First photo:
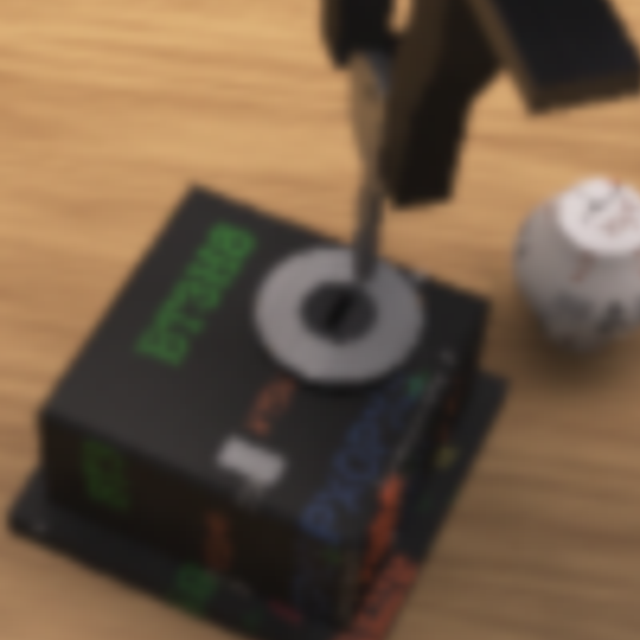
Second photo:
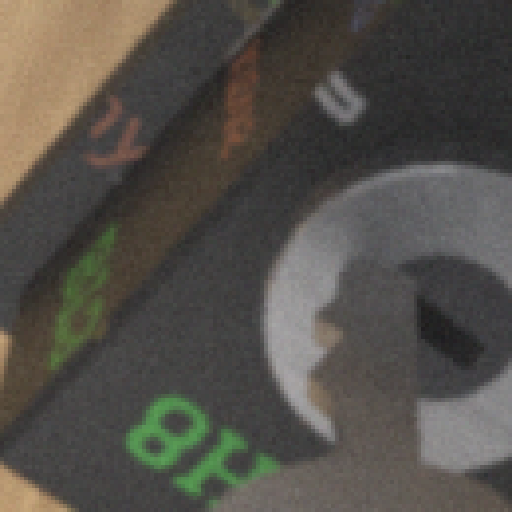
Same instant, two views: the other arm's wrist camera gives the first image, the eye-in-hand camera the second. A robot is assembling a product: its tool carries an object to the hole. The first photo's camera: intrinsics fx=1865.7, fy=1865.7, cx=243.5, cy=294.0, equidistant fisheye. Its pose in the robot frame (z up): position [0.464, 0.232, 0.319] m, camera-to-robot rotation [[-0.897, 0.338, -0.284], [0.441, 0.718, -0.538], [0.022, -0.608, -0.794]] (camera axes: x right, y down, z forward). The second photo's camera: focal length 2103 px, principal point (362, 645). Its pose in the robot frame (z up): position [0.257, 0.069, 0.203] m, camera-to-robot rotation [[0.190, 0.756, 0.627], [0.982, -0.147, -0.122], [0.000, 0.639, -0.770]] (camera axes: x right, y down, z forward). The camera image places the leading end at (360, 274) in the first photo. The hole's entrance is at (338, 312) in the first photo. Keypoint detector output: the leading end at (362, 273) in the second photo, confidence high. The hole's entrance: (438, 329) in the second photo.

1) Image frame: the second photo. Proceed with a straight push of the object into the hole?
Not yet. Roll the object 41 deg clockwise, as seen from its tail end. Move the object 6.4 mm to the right and 6.4 mm away from the viewer. Then guide it straight in.
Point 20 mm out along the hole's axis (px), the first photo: (345, 243)
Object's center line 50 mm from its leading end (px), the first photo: (382, 88)
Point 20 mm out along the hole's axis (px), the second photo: (445, 460)
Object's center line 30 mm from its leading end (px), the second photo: (362, 476)
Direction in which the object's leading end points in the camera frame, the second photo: [0.00, -0.64, 0.77]
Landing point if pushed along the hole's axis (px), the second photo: (362, 266)
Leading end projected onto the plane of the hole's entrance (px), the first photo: (359, 278)
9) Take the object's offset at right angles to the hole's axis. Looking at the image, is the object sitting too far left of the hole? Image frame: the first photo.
No
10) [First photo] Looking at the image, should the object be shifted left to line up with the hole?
Yes
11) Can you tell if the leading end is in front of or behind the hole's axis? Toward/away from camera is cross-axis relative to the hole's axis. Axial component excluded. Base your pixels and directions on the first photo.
Behind
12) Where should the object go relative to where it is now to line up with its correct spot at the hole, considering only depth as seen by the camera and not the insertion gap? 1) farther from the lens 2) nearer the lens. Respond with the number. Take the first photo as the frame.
2
